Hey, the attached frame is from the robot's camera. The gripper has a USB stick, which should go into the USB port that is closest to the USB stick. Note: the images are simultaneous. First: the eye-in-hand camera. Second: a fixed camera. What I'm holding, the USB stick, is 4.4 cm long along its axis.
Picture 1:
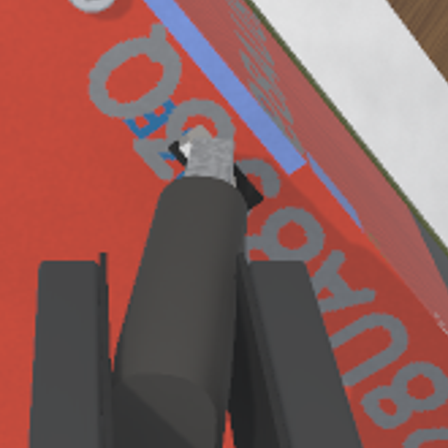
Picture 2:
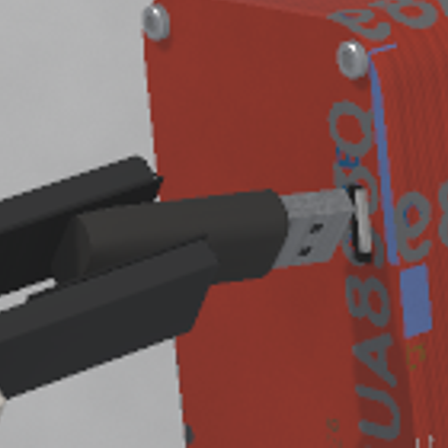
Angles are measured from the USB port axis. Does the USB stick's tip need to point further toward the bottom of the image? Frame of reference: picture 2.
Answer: No
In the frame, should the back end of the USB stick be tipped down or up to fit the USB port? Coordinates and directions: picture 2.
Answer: down
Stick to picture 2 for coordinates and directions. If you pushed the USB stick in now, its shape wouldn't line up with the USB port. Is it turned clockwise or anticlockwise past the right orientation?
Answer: It's turned clockwise past it.
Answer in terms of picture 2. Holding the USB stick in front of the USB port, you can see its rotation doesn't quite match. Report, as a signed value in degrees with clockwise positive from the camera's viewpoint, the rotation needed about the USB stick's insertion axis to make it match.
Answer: -39 degrees
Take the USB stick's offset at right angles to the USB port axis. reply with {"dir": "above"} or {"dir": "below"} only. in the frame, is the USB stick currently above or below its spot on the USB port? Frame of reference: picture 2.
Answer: {"dir": "above"}
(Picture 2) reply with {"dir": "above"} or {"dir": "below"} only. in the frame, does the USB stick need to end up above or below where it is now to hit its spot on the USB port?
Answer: {"dir": "below"}
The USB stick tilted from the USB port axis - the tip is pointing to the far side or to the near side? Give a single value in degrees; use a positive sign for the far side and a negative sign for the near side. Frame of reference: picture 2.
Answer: -4
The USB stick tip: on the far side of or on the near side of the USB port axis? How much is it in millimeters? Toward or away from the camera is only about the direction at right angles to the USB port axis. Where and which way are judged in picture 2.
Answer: Far side, 0.2 mm
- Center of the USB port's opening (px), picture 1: (216, 173)
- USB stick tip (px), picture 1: (211, 187)
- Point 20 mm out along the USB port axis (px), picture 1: (233, 269)
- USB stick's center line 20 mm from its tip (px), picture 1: (192, 280)
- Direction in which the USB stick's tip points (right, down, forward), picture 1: [0.19, -0.38, 0.90]
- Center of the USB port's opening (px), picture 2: (359, 223)
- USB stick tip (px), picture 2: (337, 224)
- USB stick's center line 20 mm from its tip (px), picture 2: (220, 239)
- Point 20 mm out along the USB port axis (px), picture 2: (252, 257)
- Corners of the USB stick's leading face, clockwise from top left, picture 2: (345, 187), (356, 209), (330, 261), (318, 239)
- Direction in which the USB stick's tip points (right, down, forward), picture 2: [0.77, -0.03, 0.64]
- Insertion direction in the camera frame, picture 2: [0.69, -0.16, 0.71]
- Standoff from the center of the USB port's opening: 3.7 mm
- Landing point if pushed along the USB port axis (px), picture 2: (357, 218)
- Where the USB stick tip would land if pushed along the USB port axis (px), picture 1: (208, 171)
